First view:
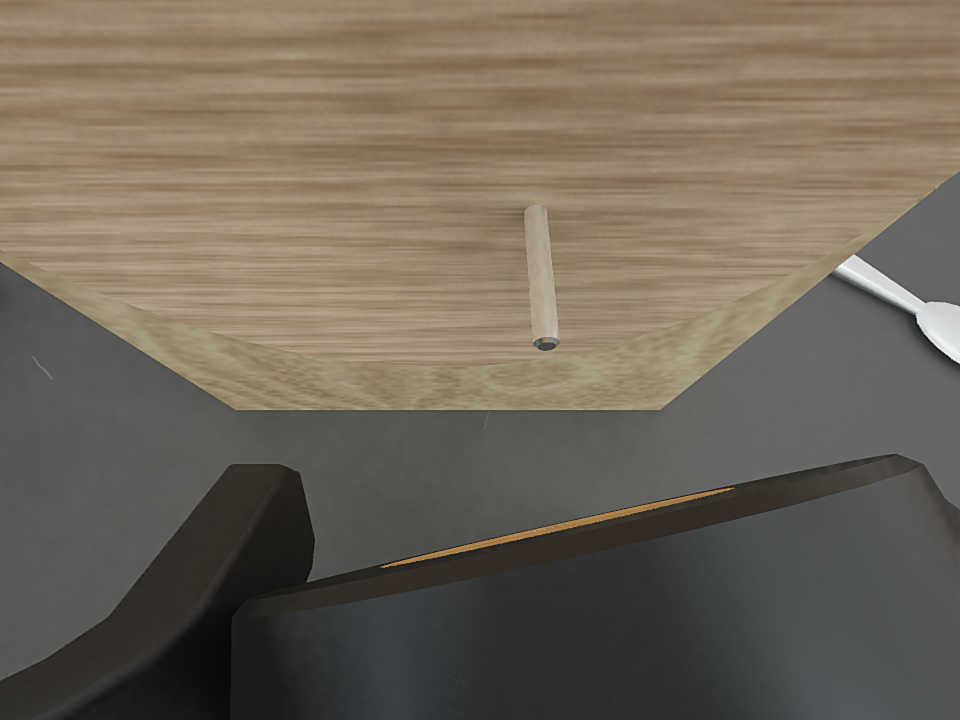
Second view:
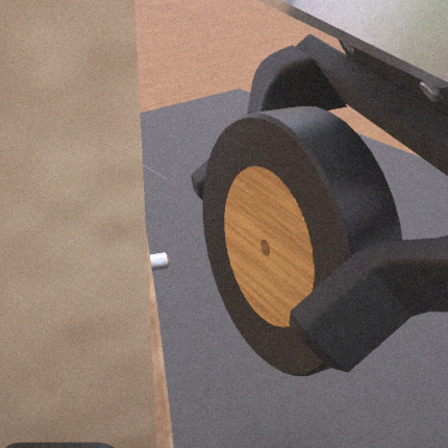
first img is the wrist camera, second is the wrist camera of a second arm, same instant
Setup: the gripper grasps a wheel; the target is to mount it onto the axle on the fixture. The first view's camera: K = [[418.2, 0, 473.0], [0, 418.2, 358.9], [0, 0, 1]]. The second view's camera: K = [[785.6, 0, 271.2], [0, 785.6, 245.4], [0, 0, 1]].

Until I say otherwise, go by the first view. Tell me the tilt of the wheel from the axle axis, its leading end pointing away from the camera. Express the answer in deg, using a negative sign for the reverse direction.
-5
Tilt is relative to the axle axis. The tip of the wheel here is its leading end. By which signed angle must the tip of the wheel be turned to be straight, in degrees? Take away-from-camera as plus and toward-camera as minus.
+5°
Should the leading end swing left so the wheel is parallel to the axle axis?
No
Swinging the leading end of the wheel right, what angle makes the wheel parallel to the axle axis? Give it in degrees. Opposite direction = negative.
11
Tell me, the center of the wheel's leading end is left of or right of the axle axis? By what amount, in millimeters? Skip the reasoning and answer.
1 mm left
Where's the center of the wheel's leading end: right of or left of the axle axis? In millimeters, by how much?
1 mm left
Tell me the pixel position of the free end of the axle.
(546, 346)
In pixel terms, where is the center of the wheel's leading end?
(550, 527)
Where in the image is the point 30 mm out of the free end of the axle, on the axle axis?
(570, 628)
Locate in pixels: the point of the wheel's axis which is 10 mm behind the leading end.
(579, 638)
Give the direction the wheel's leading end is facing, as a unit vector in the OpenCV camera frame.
[-0.20, -0.90, 0.38]
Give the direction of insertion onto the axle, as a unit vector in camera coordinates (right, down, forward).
[0.00, -0.90, 0.43]
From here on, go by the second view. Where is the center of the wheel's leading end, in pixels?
(265, 247)
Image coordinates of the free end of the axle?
(168, 260)
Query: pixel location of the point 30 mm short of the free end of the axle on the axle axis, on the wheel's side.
(300, 239)
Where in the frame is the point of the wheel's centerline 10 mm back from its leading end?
(303, 238)
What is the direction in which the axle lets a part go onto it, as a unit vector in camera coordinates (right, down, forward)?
[-0.93, 0.15, -0.33]
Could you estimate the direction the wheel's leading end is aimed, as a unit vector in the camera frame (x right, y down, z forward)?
[-0.83, 0.20, -0.51]
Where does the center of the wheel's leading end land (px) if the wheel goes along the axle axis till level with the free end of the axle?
(169, 263)
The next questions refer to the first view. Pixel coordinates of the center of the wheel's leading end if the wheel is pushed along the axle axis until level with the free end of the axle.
(537, 346)
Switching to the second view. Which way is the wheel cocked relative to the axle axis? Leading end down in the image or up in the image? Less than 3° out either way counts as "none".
Down
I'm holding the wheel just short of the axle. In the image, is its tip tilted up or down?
Down
